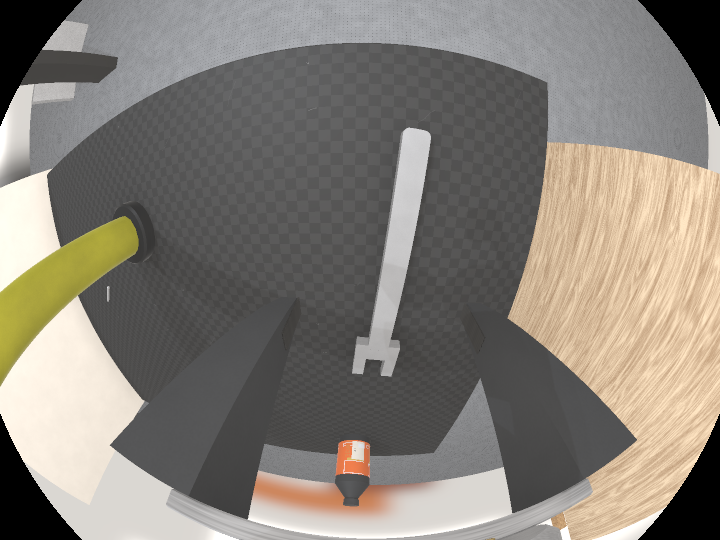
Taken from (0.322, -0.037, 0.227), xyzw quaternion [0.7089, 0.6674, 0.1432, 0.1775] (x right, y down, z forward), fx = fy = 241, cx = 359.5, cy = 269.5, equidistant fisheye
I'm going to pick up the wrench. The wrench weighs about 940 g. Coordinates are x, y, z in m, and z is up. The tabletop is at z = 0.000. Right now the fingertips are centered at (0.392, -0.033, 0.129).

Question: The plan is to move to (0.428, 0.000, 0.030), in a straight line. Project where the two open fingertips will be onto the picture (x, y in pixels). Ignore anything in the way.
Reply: (369, 275) and (456, 278)

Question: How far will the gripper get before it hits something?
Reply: All the way

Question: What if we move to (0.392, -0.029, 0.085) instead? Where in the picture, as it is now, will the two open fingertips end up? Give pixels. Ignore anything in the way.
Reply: (323, 267) and (447, 271)

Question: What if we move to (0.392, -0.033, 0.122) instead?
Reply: (304, 298) and (459, 303)

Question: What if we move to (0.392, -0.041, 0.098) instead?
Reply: (300, 277) and (434, 282)

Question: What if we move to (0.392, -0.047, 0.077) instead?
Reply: (300, 263) and (420, 268)

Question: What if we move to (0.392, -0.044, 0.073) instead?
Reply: (305, 261) and (422, 265)

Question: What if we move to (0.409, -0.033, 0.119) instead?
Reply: (310, 318) and (452, 322)

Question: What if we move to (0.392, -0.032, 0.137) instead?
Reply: (298, 314) and (468, 319)

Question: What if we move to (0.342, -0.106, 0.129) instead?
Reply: (167, 227) and (308, 222)
